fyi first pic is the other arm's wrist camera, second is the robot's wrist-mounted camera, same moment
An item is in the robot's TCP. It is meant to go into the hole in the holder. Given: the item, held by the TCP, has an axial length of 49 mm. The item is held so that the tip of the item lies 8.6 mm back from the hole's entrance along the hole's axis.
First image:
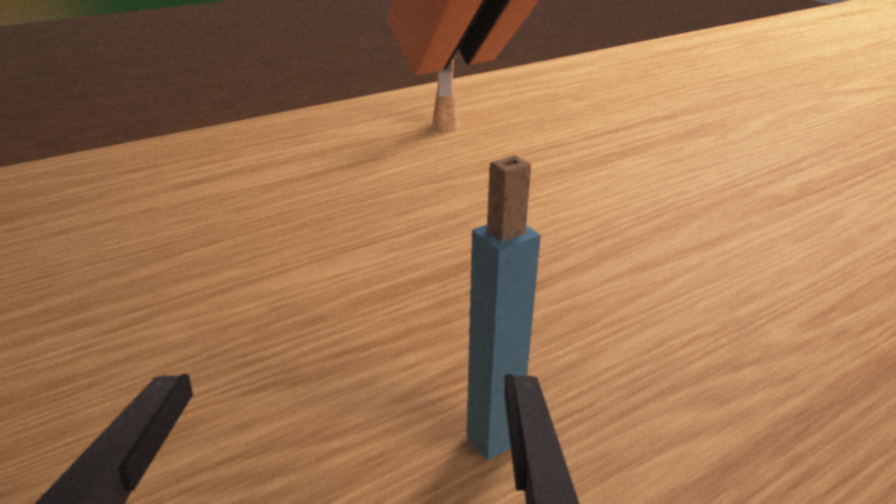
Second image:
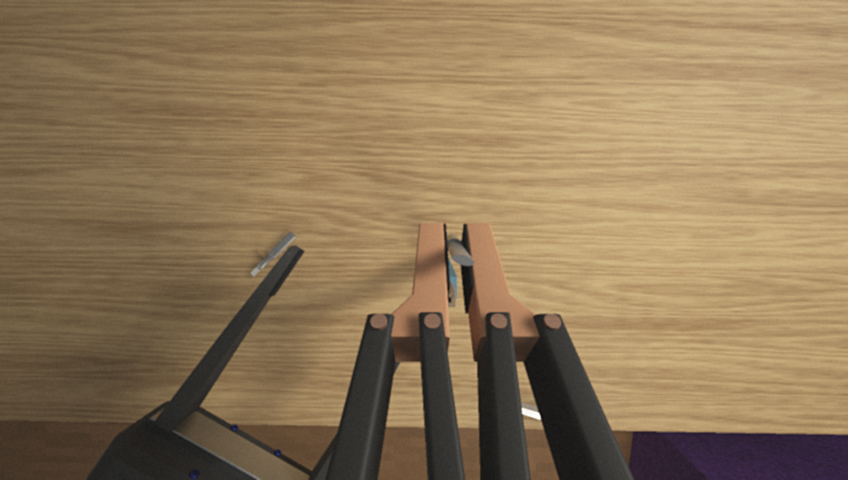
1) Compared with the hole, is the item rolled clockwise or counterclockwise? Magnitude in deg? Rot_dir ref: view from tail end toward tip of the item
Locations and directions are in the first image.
Unclear from this view: somewhere between 20 degrees clockwise and 12 degrees counterclockwise. A closer look or another angle would help.
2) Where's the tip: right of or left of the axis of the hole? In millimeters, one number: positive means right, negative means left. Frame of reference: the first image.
-18.7
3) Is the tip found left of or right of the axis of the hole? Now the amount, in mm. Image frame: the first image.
18.7 mm left
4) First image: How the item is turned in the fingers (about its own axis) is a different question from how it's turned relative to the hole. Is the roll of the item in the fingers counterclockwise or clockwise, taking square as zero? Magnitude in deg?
Unclear from this view: probably between 25 degrees clockwise and 8 degrees counterclockwise. I'd look again from closer, or from another side.
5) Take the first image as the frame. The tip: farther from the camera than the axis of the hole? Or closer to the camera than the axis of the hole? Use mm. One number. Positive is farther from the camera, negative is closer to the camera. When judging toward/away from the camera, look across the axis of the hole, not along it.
+26.2
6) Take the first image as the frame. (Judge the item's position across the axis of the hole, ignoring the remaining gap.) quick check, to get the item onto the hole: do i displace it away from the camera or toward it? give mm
toward the camera, 26.2 mm
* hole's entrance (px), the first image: (510, 162)
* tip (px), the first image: (444, 95)
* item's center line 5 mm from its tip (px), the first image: (444, 78)
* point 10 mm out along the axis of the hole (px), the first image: (512, 126)
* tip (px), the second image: (449, 237)
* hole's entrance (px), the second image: (447, 300)
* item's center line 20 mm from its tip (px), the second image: (453, 244)
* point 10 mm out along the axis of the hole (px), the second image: (448, 307)
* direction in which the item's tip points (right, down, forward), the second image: [0.00, -0.15, 0.99]
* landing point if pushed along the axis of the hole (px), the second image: (448, 235)
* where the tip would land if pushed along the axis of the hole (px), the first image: (444, 123)
